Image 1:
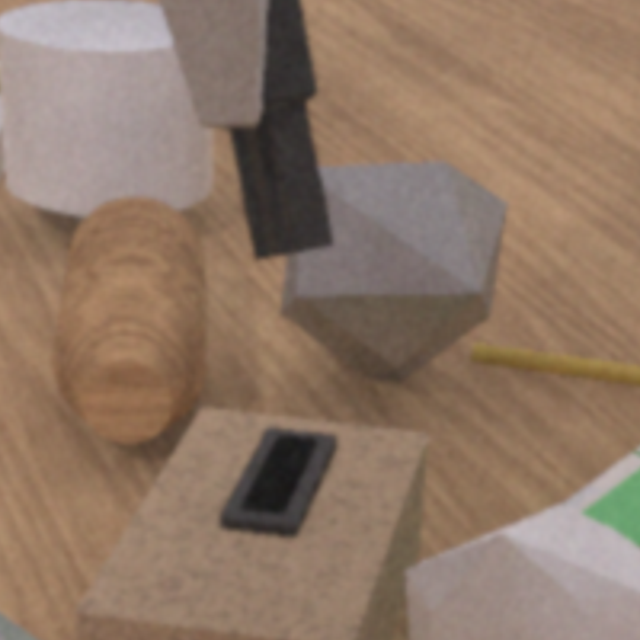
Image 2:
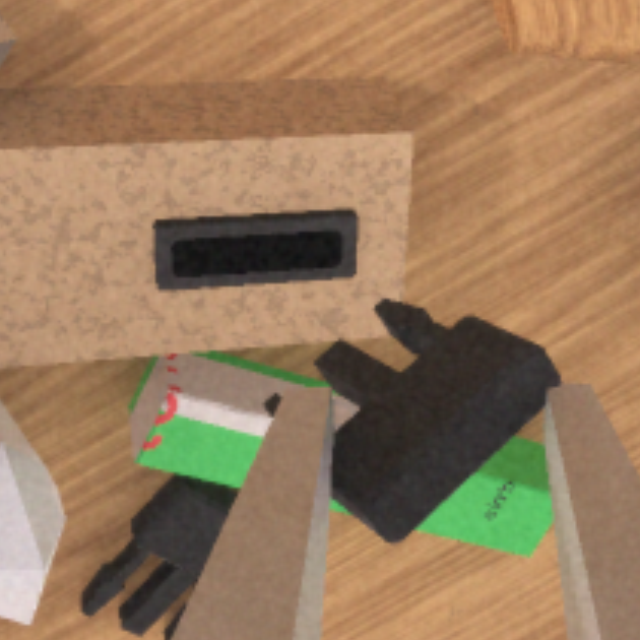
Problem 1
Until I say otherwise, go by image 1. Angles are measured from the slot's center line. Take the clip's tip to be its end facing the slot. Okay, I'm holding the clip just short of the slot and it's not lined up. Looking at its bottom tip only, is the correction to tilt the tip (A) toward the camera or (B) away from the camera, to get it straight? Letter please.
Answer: B
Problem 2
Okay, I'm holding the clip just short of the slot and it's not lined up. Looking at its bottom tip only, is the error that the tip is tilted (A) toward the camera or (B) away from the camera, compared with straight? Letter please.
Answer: A
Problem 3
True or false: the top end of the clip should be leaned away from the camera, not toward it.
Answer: False
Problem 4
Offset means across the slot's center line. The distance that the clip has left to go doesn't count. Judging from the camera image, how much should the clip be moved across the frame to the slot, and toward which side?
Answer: 1.1 mm toward the left
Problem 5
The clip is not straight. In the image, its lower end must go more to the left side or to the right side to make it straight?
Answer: left
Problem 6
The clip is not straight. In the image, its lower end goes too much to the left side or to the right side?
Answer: right
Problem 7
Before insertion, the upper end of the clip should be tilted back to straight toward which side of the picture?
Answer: Right
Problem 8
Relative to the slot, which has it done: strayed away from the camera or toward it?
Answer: away
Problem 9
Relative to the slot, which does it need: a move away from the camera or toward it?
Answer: toward
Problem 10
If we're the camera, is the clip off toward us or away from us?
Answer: away from us
